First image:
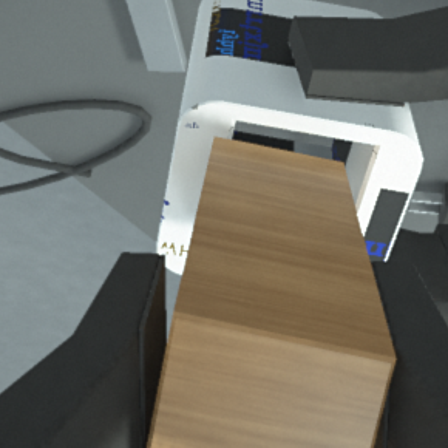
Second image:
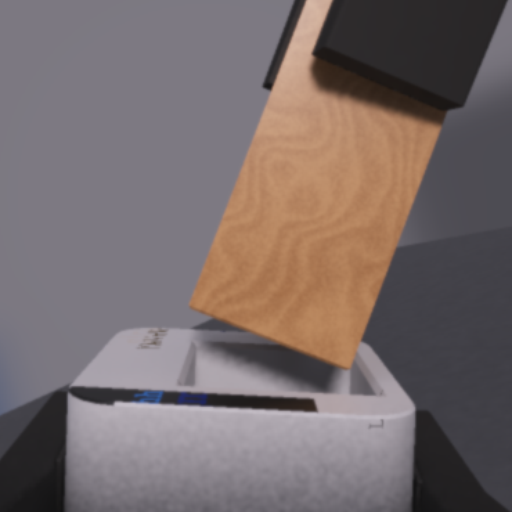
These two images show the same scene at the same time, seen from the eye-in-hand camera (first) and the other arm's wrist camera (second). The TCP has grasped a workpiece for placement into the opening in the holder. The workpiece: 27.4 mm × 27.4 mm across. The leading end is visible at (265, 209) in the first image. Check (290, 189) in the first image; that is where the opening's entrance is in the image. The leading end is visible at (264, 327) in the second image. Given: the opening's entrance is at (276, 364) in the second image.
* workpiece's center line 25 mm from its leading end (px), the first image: (264, 263)
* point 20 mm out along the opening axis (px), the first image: (292, 257)
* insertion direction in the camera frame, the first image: [0.07, -0.49, 0.87]
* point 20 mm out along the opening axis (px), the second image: (280, 248)
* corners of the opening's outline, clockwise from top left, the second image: (196, 341), (351, 349), (380, 394), (182, 384)
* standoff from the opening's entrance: 5 mm
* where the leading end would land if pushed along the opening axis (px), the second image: (263, 357)
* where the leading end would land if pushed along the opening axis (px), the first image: (266, 192)

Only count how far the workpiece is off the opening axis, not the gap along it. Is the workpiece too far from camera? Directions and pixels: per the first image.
Yes

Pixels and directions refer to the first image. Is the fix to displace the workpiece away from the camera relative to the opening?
No

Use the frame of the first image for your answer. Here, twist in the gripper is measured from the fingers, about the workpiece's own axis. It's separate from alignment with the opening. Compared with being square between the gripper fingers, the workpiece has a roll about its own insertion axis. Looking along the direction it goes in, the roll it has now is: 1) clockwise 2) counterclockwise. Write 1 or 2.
1

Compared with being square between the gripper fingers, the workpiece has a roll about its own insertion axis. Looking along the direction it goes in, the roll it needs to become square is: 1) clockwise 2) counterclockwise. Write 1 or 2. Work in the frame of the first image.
2

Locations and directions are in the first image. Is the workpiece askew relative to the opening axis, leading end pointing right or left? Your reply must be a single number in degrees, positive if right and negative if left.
-0.4

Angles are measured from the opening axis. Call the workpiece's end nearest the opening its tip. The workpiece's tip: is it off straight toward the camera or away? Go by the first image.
Away, by 19.3°.

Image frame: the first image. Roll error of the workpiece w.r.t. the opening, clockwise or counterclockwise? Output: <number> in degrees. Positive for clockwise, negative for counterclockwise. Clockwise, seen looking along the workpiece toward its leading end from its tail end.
-0.1

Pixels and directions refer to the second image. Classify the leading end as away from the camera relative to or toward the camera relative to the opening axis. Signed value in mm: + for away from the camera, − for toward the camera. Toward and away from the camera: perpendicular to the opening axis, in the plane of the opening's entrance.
5

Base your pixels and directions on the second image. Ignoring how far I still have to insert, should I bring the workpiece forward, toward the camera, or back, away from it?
I should bring it forward.
